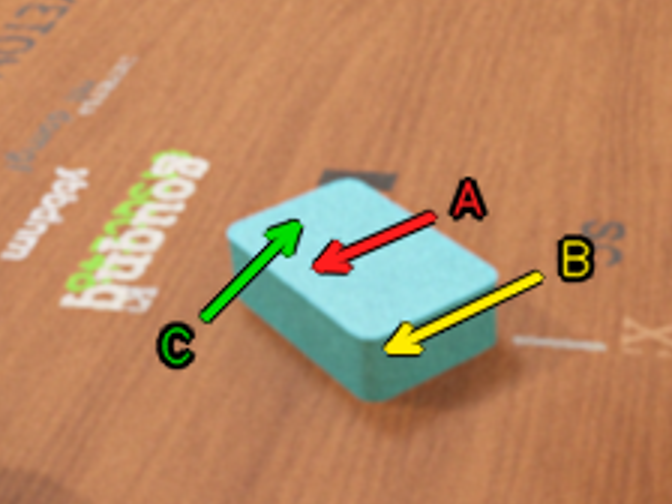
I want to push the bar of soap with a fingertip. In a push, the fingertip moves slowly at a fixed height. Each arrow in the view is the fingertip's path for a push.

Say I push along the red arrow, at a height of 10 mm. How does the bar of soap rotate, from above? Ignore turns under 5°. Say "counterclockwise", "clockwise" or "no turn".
counterclockwise
